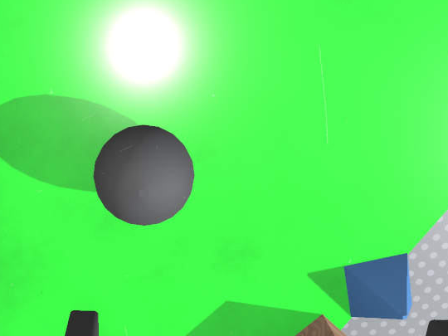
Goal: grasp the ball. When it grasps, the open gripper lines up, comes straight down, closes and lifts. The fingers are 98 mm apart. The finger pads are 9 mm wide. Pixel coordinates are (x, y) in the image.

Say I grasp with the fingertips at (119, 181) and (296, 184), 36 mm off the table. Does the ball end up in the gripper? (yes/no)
no
